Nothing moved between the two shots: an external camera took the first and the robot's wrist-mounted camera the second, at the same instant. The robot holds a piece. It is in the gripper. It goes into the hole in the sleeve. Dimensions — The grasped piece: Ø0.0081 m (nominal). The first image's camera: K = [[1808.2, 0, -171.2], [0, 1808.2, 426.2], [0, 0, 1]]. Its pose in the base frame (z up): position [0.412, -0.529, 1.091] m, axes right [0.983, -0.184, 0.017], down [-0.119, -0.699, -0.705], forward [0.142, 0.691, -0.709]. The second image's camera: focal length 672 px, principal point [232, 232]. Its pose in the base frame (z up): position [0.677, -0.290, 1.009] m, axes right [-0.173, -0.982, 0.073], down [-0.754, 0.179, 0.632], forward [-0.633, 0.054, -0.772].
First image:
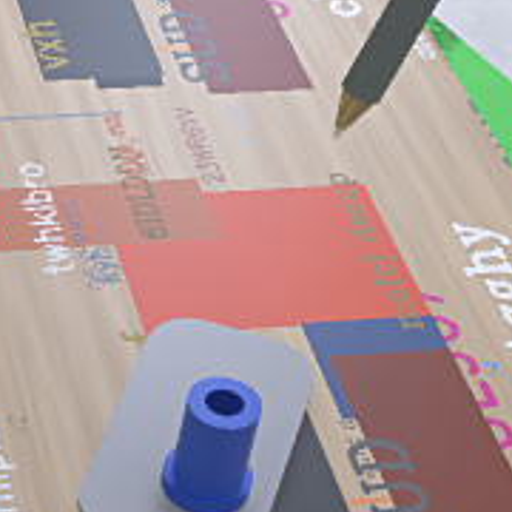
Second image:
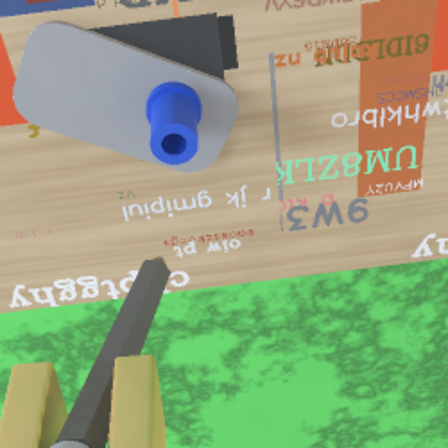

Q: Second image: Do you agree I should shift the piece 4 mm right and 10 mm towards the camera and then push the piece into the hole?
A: No. That move goes the wrong way. Swing the piece's tail end 8.8° right and 18.4° away from the camera, pivoting on its leading end. Move the piece 4 mm right and 10 mm away from the camera. Then push it straight in.
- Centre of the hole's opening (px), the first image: [224, 402]
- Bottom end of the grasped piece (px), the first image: [334, 137]
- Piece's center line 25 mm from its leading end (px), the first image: [399, 26]
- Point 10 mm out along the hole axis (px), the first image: [232, 369]
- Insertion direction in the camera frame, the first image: [-0.02, 0.71, 0.71]
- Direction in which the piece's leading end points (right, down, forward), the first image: [-0.34, 0.76, 0.56]
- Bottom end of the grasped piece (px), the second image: [161, 257]
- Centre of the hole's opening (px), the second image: [174, 144]
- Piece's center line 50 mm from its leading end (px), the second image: [116, 361]
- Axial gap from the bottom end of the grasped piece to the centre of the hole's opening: 70 mm
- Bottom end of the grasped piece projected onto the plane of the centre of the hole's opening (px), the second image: [163, 119]
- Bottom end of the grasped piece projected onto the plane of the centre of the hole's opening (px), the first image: [267, 393]
